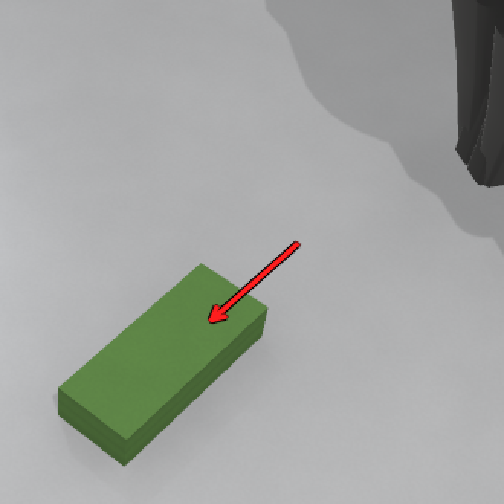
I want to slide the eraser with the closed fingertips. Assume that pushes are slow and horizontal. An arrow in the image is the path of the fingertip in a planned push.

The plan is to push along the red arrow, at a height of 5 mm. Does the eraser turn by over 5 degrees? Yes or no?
No
